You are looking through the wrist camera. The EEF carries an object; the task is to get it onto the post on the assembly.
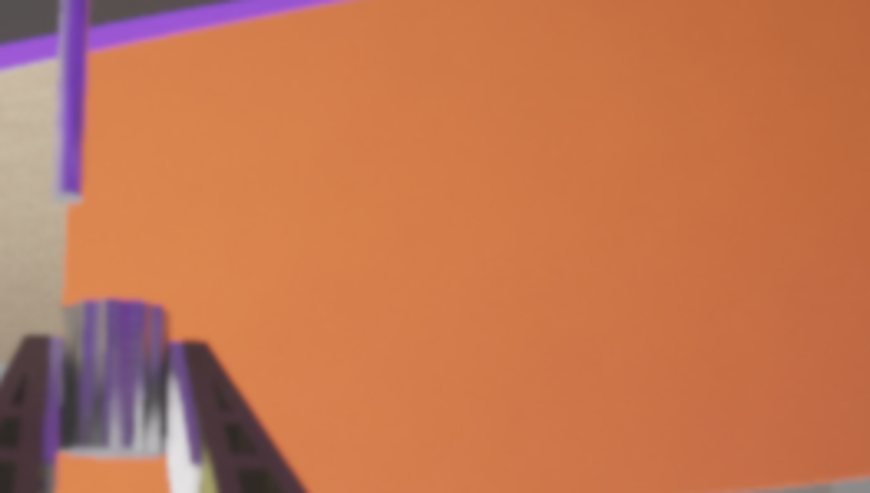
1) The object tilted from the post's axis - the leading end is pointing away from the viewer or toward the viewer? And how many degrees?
0 degrees
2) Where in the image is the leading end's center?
[116, 310]
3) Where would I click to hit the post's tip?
[67, 198]
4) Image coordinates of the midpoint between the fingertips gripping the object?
[113, 375]
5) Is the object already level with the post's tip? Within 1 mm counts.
no
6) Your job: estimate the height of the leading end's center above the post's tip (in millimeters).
18.1 mm
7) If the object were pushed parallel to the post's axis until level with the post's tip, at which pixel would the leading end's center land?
[119, 203]
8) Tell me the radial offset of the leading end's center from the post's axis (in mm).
8.6 mm
